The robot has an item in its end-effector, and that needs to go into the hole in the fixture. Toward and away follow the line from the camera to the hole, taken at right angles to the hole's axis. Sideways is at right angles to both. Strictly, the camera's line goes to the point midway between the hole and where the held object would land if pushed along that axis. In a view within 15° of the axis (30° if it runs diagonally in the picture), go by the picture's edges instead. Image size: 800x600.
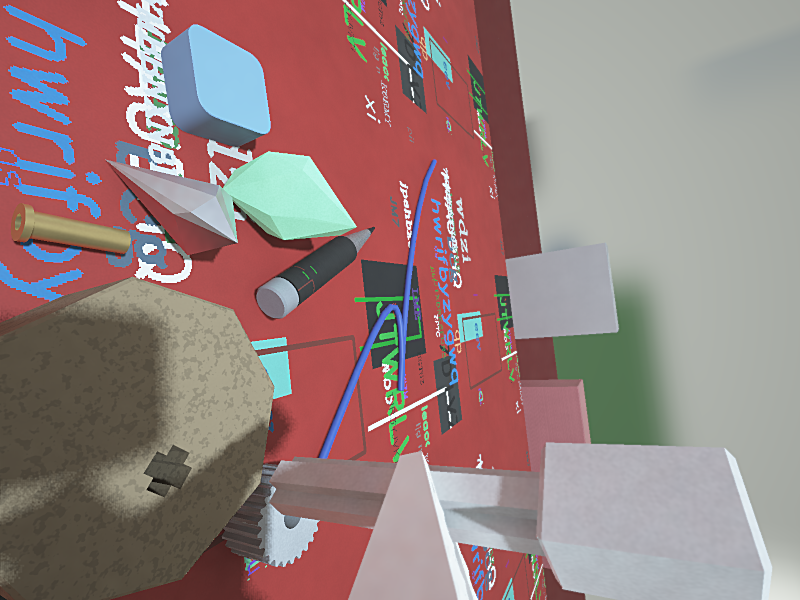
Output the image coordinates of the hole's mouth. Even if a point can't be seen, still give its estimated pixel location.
(168, 470)

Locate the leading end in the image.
(288, 484)

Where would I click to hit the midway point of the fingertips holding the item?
(424, 484)

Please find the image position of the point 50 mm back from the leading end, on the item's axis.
(491, 506)

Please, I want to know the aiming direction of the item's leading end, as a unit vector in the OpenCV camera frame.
[-0.87, 0.14, 0.48]

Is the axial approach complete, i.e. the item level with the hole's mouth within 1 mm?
no

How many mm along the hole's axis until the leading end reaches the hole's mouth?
39.4 mm

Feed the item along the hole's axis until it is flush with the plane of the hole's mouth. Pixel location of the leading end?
(190, 469)

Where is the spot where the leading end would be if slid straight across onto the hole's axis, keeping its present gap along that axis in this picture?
(267, 487)

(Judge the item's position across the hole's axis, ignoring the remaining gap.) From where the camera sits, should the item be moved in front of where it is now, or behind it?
in front

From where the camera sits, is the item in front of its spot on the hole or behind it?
behind

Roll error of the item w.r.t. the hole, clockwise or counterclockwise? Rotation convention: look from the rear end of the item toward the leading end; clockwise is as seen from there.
clockwise

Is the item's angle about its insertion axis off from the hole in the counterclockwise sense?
No.

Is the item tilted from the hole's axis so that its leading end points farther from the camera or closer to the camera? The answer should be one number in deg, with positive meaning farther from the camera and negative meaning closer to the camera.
-1

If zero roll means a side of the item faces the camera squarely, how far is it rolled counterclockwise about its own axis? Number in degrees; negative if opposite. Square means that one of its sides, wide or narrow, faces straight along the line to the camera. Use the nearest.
-27

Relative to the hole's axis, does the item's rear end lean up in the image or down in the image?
up
